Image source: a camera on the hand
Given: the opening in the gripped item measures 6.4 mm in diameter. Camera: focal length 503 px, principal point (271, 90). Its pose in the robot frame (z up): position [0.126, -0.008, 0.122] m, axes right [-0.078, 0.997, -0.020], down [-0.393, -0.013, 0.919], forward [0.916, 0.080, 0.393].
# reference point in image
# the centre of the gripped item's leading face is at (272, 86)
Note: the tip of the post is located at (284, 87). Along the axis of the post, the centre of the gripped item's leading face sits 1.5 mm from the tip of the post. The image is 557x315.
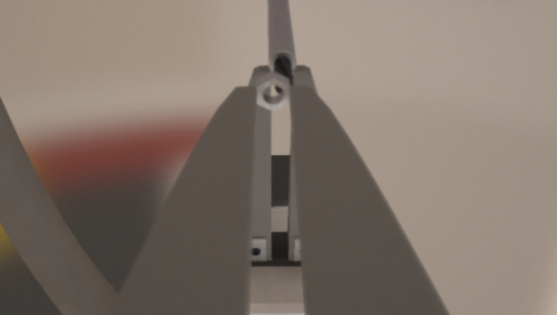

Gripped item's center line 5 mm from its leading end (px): (273, 94)
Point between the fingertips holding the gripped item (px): (272, 91)
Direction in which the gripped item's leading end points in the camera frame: [-0.05, -0.47, 0.88]
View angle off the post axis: 26°
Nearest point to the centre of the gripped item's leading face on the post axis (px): (284, 89)
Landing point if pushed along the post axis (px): (272, 84)
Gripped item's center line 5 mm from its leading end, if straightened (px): (272, 94)

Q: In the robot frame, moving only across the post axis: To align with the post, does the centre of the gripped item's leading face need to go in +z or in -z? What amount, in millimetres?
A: 1 mm +z

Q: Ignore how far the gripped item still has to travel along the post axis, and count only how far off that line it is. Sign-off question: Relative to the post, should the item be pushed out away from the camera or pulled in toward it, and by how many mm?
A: Out away from the camera, 1 mm

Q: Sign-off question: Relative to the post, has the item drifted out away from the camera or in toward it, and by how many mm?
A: In toward the camera, 1 mm

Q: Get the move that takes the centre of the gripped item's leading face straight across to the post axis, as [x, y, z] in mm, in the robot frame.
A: [-0.2, 3.6, 0.7]

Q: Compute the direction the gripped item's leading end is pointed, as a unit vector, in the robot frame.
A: [1.00, 0.02, -0.08]

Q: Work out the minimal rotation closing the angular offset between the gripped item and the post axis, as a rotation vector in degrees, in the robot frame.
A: [0, -2, 3]

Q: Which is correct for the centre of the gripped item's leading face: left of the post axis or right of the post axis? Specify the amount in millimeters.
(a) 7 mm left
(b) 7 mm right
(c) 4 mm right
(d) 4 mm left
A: d

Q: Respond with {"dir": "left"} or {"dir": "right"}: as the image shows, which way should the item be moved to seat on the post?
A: {"dir": "right"}

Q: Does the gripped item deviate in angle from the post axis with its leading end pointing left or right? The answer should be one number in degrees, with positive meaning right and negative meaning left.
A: -3
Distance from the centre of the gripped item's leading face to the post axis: 4 mm
